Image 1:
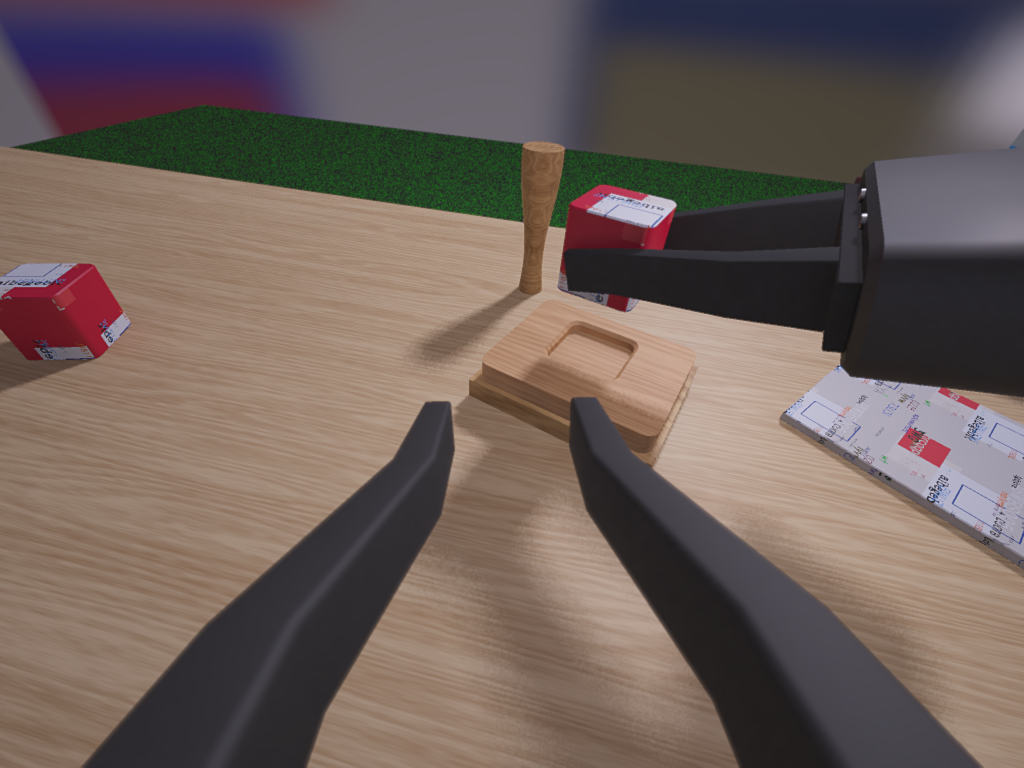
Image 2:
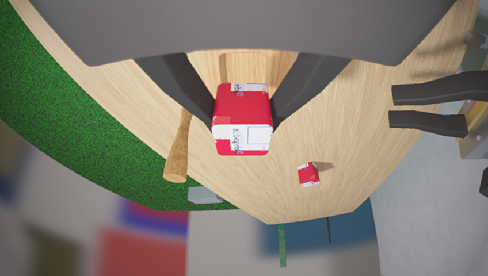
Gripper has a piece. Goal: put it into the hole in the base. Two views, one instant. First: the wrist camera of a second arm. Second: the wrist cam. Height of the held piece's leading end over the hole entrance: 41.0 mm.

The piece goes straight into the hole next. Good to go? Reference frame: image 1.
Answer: Yes. It's lined up and straight, so slide it straight in.
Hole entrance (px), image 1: [592, 348]
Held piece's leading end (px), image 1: [605, 285]
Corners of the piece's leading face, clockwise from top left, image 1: [555, 289], [586, 262], [652, 282], [627, 314]
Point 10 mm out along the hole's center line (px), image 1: [595, 334]
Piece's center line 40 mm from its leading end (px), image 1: [622, 209]
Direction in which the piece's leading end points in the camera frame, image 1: [-0.06, 0.74, 0.67]
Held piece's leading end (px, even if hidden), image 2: [242, 100]
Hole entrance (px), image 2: [242, 71]
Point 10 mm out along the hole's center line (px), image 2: [242, 77]
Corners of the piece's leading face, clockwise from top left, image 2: [217, 83], [267, 83], [263, 115], [221, 115]
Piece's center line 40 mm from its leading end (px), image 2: [242, 139]
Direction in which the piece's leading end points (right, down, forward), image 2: [-0.01, -0.83, 0.56]
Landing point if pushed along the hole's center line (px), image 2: [242, 72]
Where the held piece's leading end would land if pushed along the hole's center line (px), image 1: [591, 347]
